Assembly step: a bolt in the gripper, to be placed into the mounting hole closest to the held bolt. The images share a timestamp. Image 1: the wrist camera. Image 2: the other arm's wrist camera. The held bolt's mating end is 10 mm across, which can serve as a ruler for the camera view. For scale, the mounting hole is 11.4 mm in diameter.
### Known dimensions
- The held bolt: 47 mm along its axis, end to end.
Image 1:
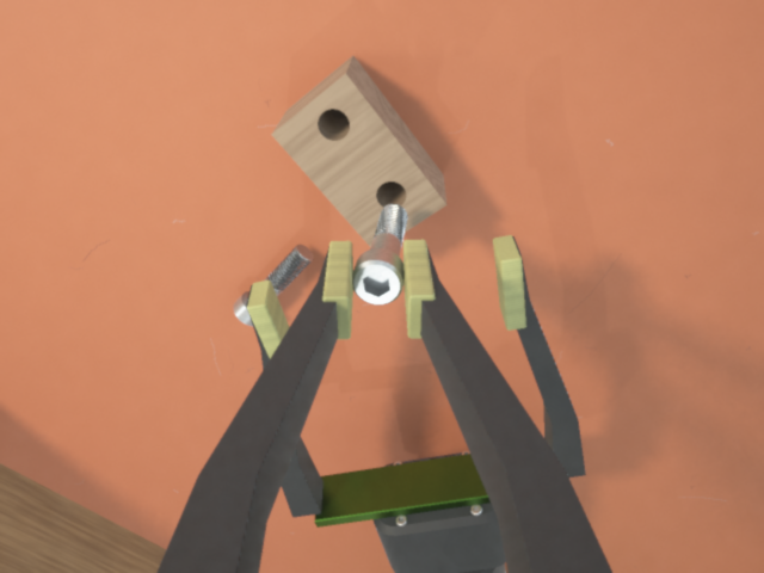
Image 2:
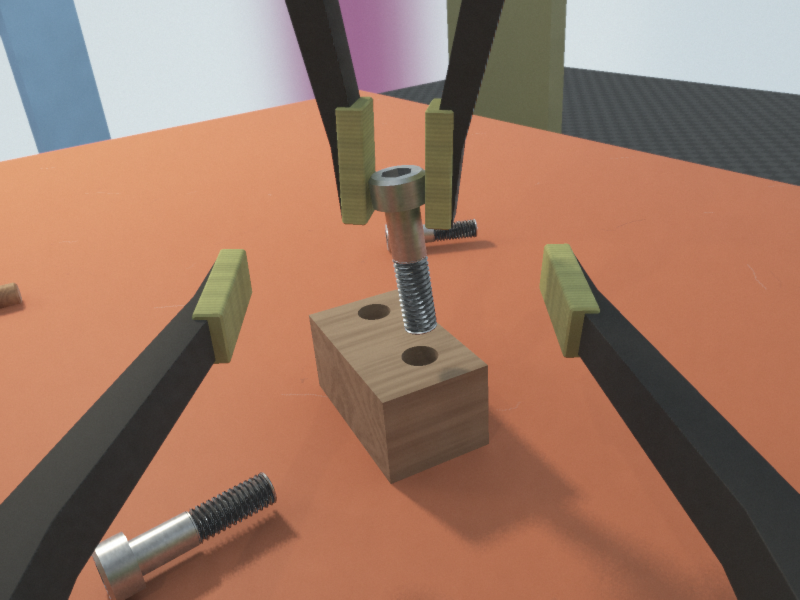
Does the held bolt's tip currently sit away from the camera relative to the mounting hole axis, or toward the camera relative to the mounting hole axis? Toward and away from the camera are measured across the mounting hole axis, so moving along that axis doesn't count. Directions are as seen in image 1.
Away
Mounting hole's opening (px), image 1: (391, 195)
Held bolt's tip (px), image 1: (394, 215)
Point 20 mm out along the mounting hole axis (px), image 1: (389, 219)
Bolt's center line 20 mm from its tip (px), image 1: (387, 241)
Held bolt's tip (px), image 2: (420, 327)
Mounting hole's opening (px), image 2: (419, 355)
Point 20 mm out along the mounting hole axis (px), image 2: (415, 298)
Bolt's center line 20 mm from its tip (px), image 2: (411, 265)
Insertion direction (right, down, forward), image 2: [0.07, 0.88, 0.47]
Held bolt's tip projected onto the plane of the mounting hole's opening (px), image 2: (423, 360)
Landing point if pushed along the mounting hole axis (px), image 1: (395, 202)
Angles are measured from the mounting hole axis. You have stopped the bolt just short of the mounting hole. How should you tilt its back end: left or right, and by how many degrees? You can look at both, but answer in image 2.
Right, 5°
